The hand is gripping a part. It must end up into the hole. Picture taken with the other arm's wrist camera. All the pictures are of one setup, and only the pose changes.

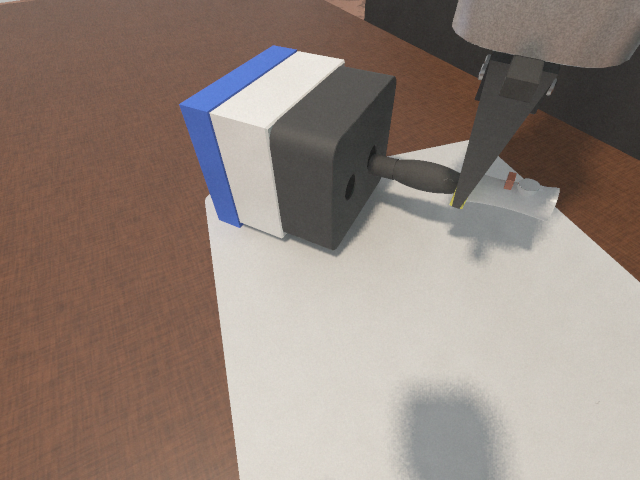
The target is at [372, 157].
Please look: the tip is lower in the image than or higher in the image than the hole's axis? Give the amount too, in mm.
lower, 4 mm

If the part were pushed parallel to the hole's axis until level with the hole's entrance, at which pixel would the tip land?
[370, 163]

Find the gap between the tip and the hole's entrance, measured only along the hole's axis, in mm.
1 mm

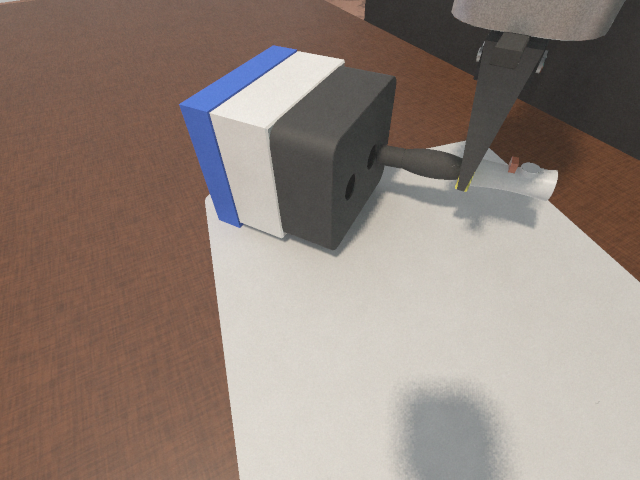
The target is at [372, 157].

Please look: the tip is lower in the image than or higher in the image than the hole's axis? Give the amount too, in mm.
higher, 3 mm

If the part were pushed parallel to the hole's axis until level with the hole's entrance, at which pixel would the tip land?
[378, 154]

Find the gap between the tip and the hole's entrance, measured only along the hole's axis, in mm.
1 mm

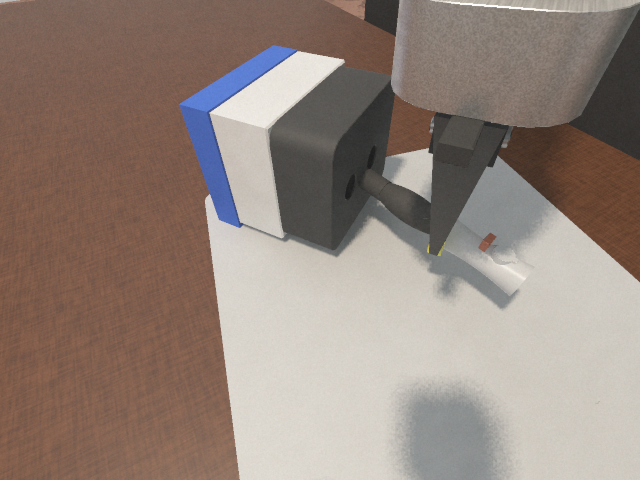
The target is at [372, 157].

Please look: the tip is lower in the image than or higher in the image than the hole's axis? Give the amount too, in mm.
lower, 13 mm

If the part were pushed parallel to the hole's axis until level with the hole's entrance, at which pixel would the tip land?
[361, 177]

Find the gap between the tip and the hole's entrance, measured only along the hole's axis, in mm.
2 mm

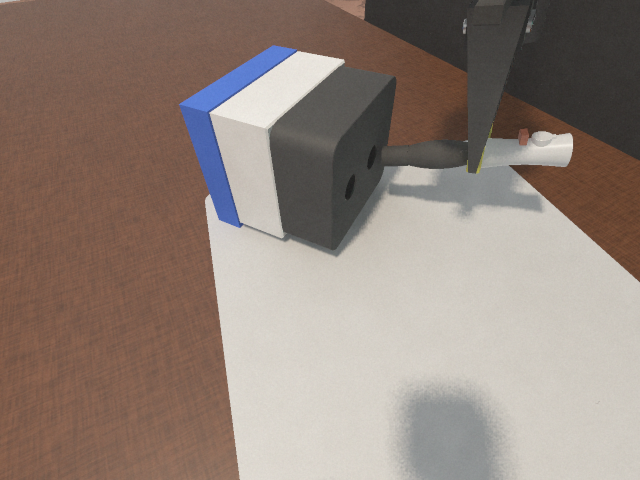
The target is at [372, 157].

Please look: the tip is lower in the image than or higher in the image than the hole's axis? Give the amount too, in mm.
higher, 2 mm

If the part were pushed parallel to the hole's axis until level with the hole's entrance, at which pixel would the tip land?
[376, 154]

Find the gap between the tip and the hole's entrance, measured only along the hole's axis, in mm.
4 mm

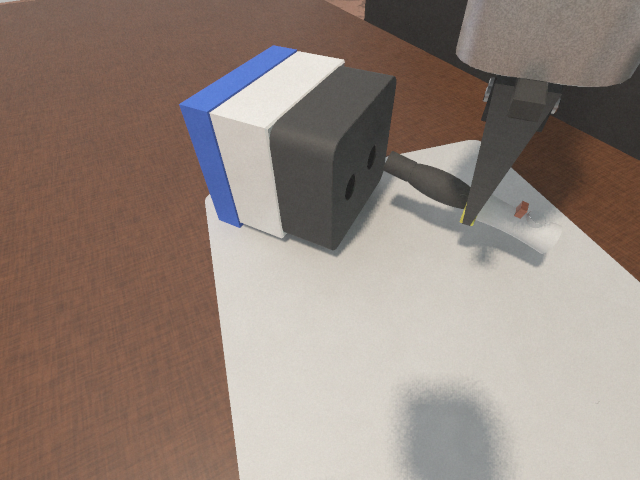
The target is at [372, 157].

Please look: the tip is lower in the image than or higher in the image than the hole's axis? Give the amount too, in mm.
higher, 1 mm

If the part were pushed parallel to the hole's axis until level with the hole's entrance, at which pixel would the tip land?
[370, 155]

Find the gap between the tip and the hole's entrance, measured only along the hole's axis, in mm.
11 mm

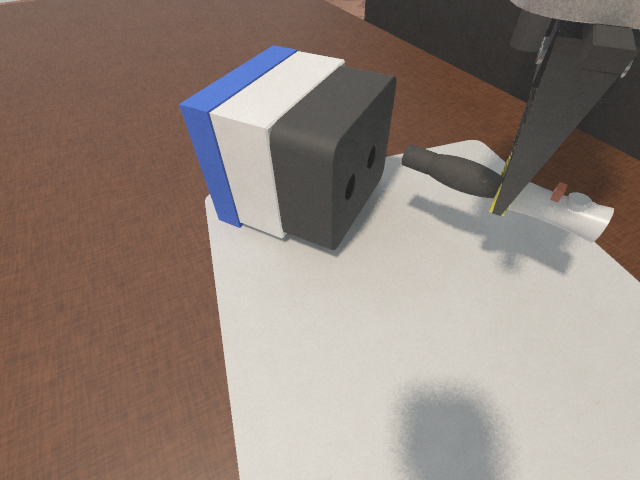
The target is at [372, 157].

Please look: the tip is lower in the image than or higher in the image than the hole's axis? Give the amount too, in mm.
higher, 7 mm

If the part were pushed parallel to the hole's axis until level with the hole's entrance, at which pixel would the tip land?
[373, 145]

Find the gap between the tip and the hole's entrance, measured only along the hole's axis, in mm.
21 mm

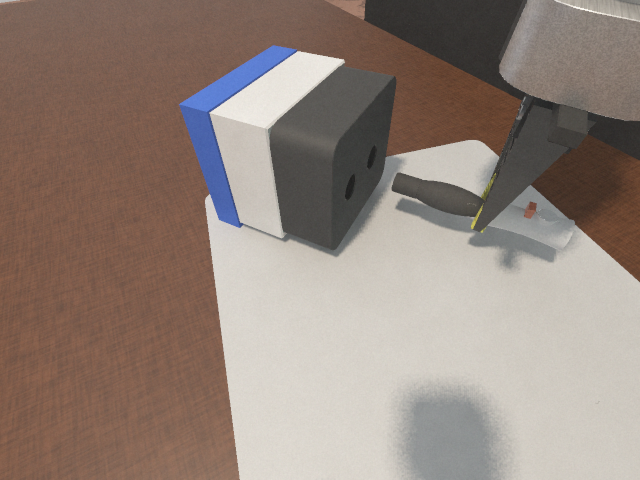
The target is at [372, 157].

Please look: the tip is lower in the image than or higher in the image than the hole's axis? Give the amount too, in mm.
lower, 11 mm

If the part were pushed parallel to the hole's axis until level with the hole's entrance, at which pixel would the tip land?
[371, 174]

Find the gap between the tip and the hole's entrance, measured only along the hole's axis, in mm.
16 mm

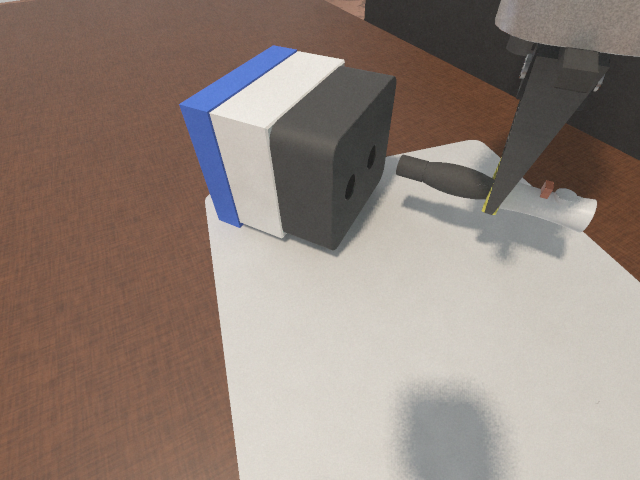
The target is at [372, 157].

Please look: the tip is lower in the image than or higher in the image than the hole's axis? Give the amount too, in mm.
0 mm

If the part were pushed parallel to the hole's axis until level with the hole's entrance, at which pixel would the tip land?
[372, 157]

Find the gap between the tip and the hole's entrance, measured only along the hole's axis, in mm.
18 mm
